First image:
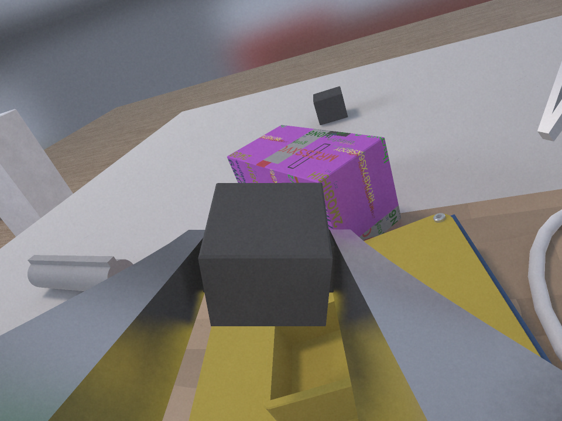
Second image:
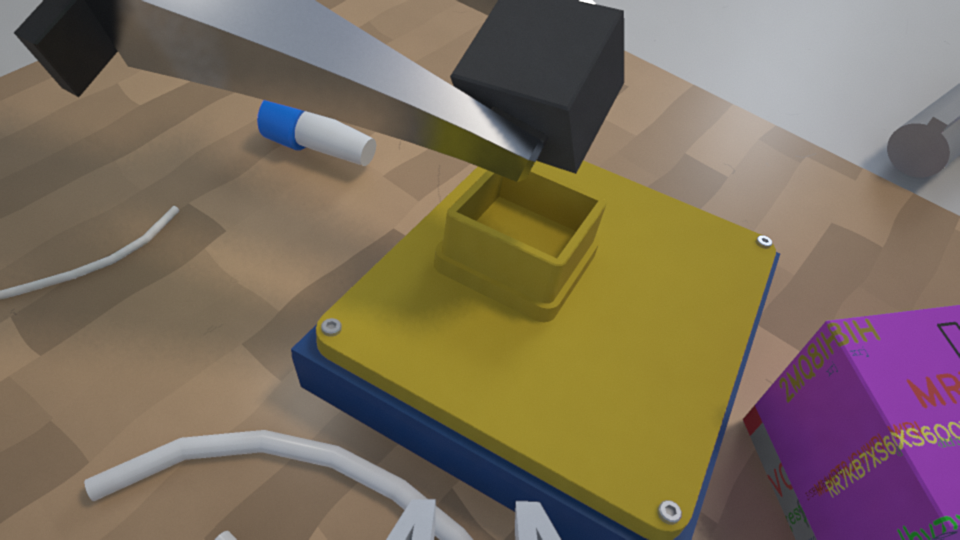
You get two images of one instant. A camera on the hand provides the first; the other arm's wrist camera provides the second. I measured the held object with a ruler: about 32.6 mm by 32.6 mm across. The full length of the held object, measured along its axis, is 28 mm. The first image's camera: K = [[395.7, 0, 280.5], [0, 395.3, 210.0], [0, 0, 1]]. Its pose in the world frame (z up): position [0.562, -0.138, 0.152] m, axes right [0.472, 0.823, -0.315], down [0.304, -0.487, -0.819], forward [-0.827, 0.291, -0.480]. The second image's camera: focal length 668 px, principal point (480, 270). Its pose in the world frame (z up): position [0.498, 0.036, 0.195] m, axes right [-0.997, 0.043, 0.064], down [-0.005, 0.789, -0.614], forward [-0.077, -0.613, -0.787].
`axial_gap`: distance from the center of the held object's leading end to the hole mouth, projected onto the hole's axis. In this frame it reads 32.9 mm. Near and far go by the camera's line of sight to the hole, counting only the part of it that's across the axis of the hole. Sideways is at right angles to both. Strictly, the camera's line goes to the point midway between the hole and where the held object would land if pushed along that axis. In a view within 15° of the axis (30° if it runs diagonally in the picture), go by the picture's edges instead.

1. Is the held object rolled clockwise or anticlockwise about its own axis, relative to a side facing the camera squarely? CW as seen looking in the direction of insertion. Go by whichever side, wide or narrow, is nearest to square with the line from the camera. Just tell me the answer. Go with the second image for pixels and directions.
Clockwise
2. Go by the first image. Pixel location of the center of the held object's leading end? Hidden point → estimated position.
(269, 284)
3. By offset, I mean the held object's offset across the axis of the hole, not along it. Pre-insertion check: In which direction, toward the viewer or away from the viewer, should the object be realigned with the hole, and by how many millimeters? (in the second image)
Toward the viewer, 1.2 mm
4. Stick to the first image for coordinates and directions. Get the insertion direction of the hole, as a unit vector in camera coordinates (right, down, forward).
[0.46, 0.77, 0.44]
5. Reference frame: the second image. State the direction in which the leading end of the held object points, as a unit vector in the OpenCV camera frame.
[0.19, 0.42, 0.89]
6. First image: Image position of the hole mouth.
(315, 343)
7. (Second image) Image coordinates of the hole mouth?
(529, 206)
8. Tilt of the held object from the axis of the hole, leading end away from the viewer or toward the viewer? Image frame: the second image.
Away
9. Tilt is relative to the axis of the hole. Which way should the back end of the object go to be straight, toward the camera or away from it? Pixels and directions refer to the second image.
Away from the camera, by 24.3°.
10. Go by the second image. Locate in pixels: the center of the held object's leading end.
(547, 112)
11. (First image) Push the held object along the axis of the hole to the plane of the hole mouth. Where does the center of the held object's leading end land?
(313, 347)
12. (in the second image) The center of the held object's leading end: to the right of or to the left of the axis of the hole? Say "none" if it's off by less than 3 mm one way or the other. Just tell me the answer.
none
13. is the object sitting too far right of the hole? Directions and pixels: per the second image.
no
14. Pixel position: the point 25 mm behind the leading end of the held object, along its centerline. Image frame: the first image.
(267, 223)
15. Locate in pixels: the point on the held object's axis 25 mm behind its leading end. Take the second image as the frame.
(537, 50)
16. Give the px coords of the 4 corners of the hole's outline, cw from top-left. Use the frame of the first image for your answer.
(275, 321), (354, 294), (368, 372), (270, 400)
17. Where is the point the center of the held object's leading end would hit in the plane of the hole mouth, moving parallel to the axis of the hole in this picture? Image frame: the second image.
(526, 202)
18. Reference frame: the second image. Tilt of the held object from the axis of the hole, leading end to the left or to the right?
Right
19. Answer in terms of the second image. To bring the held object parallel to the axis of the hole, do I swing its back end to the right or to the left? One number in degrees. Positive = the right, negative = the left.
14.2
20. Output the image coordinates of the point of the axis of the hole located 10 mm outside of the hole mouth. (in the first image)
(303, 325)
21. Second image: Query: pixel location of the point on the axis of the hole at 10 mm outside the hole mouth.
(535, 180)
